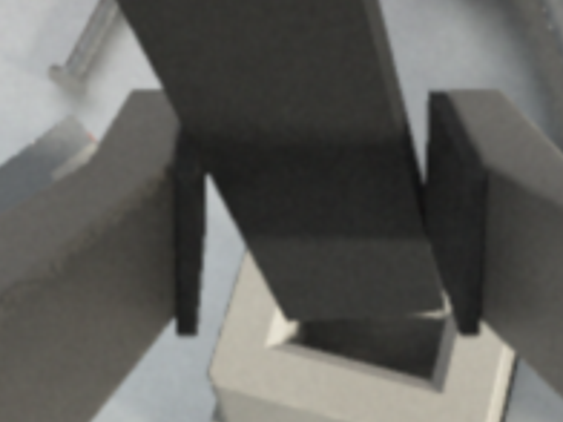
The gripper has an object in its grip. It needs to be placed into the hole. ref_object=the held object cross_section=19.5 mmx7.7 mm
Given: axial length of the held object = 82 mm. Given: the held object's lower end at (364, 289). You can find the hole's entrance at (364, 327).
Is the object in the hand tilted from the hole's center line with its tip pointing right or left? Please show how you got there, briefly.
Tip at (364, 289)
50 mm back along its center line: (287, 86)
If it were straight, that would be at (365, 113)
The difference has a component of 79.2 px left
At about 10.8 px/mm, that's 79.2 / 10.8 = 7.3 mm
Its rear end leans asin(7.3 / 50) = 8° that way, so its tip points right
So: Right
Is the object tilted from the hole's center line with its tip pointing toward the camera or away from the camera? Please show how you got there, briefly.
Tip at (364, 289)
50 mm back along its center line: (287, 86)
If it were straight, that would be at (365, 113)
The difference has a component of 29.7 px away from the camera
At about 9.67 px/mm, that's 29.7 / 9.67 = 3.1 mm
Its rear end leans asin(3.1 / 50) = 4° that way, so its tip points toward the camera
So: Toward
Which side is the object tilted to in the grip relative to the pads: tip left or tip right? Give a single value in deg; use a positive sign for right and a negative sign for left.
12
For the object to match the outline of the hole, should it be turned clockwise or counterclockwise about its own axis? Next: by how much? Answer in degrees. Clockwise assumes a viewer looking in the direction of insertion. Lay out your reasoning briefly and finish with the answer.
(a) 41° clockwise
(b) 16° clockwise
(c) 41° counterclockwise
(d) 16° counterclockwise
Across its tip, its midline runs from (291, 294) to (439, 283)
Matched to the hole, that would run from (294, 275) to (437, 303)
So it's rolled about 16° counterclockwise
So: b
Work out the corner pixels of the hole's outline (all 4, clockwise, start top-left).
(299, 277), (447, 315), (432, 378), (281, 338)
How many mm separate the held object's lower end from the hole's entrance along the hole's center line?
15.6 mm
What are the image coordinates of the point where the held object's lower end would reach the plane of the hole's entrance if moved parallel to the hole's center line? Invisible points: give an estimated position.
(364, 327)
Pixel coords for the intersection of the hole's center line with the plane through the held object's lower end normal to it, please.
(364, 289)
